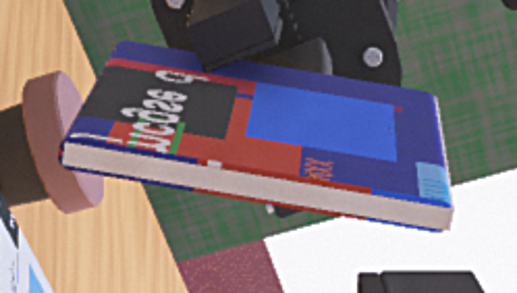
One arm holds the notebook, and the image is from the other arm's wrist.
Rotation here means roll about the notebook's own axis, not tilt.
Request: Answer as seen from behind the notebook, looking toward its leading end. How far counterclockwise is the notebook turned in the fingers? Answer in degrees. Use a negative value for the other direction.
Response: +32

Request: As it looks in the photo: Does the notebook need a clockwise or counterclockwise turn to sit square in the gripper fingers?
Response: Counterclockwise

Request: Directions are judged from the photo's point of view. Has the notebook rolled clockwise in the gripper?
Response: Yes
